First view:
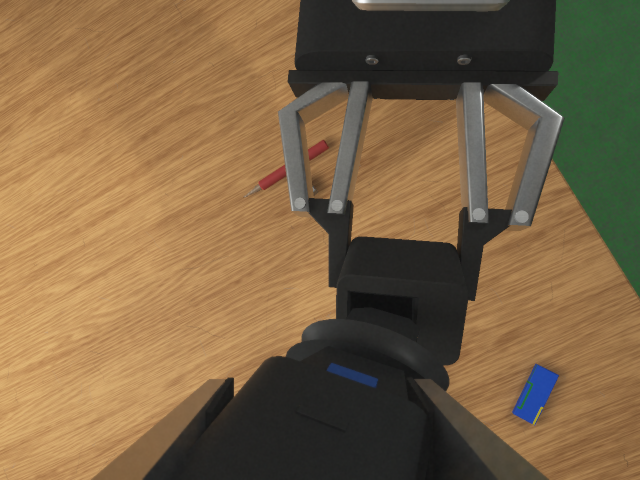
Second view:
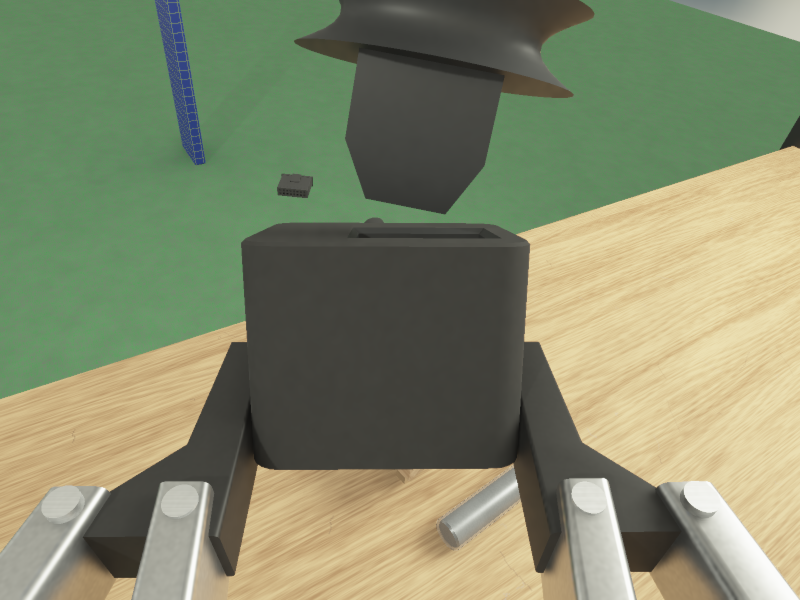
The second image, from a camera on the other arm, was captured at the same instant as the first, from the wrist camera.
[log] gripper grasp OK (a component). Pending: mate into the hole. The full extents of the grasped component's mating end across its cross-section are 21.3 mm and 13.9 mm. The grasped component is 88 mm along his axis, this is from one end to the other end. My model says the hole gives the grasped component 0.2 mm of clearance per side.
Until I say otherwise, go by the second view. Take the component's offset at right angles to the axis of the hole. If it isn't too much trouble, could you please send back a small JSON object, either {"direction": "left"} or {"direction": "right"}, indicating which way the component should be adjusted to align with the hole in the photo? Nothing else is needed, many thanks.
{"direction": "right"}
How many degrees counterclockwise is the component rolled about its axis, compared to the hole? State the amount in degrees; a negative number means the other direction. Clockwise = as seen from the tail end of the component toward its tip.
-6
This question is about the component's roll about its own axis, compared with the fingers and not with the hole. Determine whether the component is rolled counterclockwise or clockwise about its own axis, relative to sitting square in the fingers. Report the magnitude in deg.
Clockwise, 7 degrees
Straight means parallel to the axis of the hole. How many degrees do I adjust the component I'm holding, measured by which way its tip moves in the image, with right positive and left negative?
10°
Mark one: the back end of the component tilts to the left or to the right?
right
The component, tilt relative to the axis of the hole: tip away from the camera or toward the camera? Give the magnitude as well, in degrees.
Away, 1 degree
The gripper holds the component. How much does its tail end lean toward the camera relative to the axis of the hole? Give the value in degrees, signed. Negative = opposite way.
1
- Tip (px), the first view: (387, 323)
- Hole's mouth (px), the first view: (381, 314)
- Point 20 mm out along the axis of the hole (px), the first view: (377, 350)
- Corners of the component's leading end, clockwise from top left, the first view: (371, 307), (409, 318), (404, 340), (367, 328)
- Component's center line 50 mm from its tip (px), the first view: (338, 431)
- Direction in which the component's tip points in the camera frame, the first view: [0.37, -0.32, 0.87]
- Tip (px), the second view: (407, 204)
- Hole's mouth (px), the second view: (421, 232)
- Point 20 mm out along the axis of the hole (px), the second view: (423, 106)
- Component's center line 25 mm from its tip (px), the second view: (437, 43)
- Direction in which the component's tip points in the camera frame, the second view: [-0.19, 0.95, 0.25]
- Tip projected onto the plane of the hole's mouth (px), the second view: (406, 232)
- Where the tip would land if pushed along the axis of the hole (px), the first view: (388, 316)
